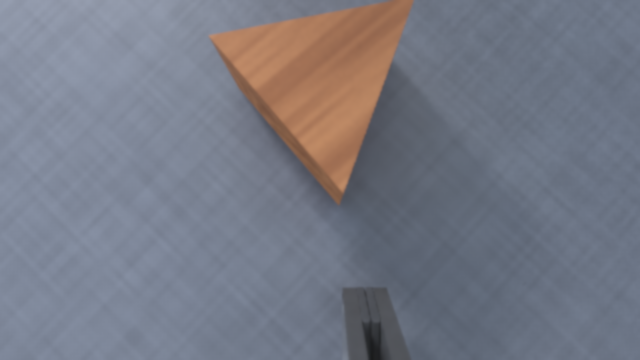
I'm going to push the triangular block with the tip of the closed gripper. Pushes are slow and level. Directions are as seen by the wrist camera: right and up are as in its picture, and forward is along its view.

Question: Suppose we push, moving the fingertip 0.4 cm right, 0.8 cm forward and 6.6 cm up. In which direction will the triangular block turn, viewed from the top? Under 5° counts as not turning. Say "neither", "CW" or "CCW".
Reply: CCW

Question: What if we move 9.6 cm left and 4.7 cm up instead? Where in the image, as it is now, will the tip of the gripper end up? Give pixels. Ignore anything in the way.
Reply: [11, 144]
